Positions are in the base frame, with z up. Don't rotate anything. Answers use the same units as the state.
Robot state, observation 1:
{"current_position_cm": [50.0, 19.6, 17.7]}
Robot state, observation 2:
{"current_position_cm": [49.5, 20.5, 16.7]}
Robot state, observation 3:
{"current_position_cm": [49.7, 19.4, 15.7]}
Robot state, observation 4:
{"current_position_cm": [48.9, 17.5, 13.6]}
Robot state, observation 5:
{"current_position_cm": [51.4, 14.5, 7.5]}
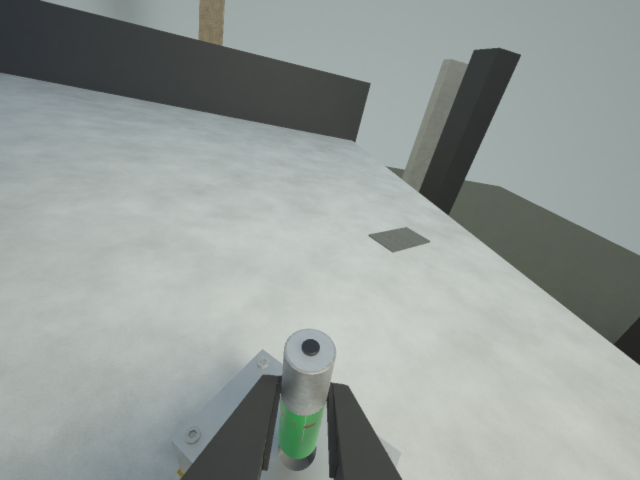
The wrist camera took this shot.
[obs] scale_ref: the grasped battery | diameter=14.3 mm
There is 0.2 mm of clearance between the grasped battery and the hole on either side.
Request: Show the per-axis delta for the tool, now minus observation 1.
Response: [1.4, -5.1, -10.2]
